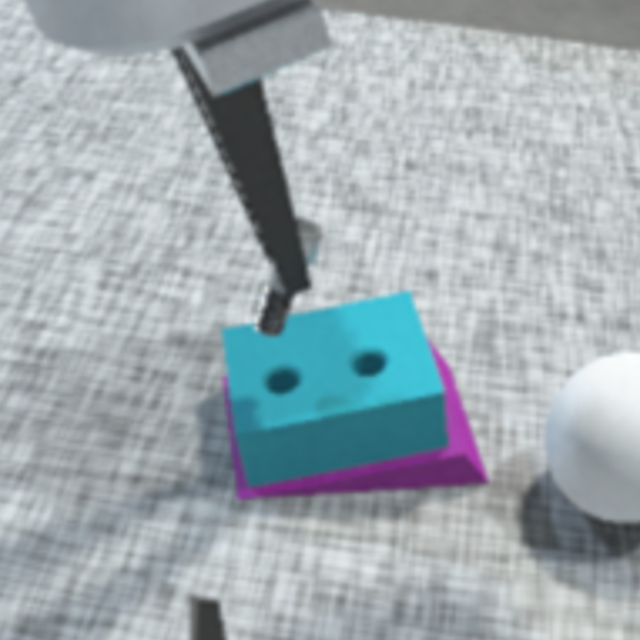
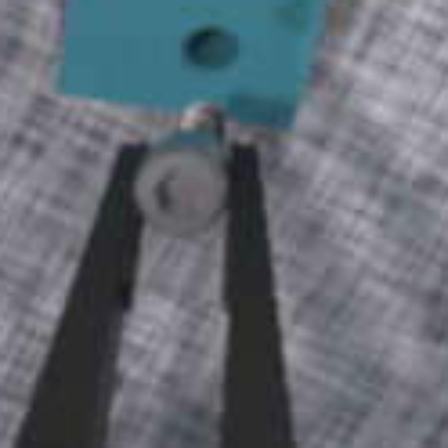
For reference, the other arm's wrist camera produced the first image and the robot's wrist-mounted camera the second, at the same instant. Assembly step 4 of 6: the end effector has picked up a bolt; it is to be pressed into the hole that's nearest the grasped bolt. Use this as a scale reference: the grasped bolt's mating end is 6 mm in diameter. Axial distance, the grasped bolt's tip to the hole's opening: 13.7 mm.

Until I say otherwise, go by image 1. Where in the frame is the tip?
(268, 329)
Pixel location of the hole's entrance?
(281, 379)
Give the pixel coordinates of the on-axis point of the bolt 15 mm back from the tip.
(289, 265)
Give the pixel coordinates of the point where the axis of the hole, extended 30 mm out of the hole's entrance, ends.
(257, 265)
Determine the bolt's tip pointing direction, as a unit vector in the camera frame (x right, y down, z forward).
[-0.24, 0.86, 0.45]
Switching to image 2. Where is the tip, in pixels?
(202, 126)
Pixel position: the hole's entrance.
(213, 53)
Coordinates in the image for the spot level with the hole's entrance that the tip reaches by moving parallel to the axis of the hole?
(210, 55)
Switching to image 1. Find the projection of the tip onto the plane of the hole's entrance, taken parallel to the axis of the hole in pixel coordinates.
(279, 379)
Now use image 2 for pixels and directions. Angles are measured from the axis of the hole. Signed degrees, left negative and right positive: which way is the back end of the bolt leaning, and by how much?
-4°
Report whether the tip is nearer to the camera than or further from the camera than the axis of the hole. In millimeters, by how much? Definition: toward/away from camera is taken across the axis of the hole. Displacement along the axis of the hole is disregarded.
0.4 mm further
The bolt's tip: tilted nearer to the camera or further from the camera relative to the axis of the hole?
Further
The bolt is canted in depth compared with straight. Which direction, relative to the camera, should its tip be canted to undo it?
Toward the camera
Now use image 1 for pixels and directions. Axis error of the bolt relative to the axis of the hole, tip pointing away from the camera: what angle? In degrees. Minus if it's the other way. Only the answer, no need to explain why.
-6
